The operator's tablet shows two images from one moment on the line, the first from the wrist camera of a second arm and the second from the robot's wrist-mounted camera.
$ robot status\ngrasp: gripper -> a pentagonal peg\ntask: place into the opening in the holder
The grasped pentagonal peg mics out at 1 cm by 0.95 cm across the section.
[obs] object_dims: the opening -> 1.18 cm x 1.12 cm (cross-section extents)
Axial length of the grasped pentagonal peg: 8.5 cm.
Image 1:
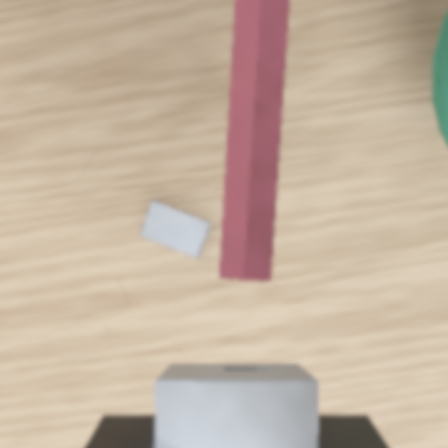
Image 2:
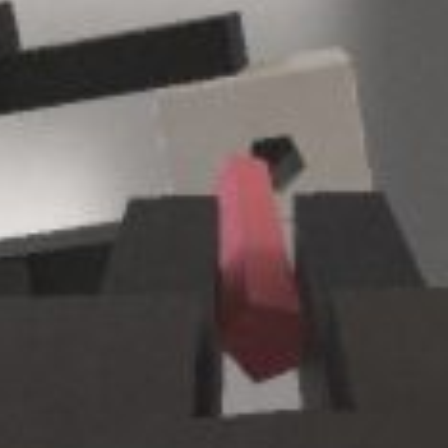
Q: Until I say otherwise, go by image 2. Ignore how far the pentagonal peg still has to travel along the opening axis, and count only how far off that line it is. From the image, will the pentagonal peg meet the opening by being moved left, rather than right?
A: No
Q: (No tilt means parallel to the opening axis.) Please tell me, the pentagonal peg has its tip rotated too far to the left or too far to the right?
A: Too far to the left.
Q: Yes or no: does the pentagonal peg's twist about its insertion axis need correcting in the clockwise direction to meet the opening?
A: No
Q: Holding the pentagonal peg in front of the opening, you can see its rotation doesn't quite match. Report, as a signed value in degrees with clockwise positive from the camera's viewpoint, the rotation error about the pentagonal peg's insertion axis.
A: +24 degrees
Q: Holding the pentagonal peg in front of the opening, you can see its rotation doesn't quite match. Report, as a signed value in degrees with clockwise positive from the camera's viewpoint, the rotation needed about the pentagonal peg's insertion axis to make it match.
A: -24 degrees
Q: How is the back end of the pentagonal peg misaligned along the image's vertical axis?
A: Tilted down
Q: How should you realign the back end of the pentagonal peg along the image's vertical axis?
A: Tilt it up
